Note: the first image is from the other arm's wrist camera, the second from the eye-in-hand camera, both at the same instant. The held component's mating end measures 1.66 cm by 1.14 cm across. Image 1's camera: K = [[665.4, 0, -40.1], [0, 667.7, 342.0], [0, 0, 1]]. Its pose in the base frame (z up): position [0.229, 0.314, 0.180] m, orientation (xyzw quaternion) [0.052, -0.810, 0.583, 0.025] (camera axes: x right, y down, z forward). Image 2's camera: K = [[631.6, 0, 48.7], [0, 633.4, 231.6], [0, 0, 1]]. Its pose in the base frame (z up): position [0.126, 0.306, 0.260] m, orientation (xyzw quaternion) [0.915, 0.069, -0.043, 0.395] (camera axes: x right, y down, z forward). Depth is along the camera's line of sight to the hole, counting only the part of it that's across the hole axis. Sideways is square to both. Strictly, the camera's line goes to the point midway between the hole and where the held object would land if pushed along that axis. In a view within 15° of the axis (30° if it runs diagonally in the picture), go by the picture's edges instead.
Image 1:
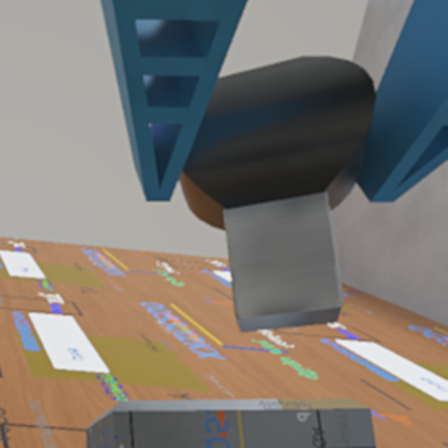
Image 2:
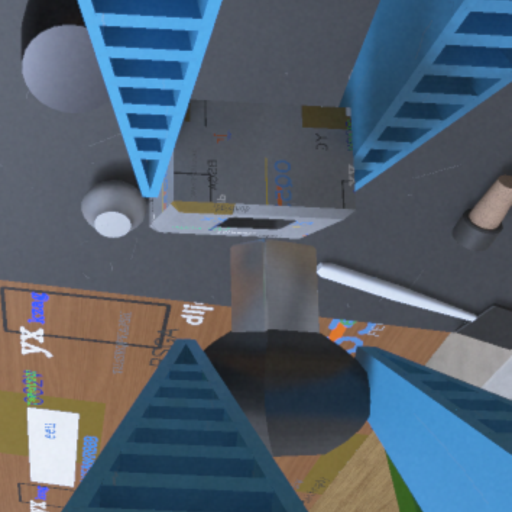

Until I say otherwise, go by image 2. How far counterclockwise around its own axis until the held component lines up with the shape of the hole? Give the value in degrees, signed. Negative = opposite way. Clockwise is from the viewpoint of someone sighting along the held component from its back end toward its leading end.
24.0

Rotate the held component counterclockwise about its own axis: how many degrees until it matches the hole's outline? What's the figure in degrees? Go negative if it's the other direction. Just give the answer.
24.0

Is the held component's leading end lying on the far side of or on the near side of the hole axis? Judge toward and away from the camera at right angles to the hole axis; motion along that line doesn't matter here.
Near side

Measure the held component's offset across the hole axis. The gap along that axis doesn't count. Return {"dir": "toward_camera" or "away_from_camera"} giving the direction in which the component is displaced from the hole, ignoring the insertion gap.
{"dir": "toward_camera"}

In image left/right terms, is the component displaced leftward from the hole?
No

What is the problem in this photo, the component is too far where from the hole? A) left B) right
B

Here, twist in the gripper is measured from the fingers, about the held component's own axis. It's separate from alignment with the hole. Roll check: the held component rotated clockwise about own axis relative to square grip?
Yes
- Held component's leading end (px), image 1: [287, 320]
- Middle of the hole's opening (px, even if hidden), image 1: [208, 407]
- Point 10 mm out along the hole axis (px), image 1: [203, 360]
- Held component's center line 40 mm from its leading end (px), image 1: [261, 115]
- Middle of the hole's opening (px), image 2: [255, 223]
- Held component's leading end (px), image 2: [272, 245]
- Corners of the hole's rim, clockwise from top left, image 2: [215, 227], [229, 216], [298, 220], [278, 230]
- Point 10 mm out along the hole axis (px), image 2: [256, 258]
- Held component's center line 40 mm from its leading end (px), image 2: [277, 421]
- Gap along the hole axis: 11.2 mm
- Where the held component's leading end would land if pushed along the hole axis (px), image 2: [271, 199]
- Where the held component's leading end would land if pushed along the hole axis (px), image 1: [296, 384]
